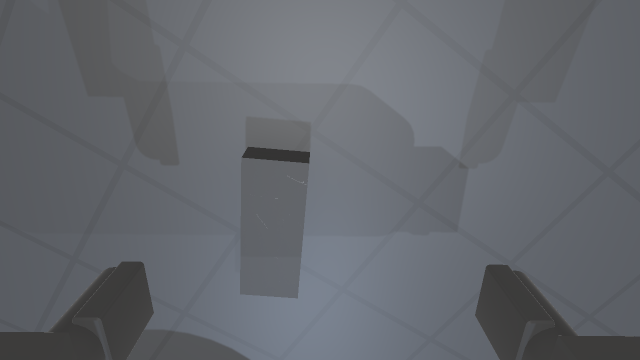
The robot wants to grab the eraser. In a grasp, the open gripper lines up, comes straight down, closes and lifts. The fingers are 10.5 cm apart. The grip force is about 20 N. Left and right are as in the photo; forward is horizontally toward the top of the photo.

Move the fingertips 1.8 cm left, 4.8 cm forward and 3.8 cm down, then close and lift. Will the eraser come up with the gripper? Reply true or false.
false

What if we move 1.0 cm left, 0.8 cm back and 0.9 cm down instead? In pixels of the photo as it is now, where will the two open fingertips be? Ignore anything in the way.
(137, 288) and (437, 291)
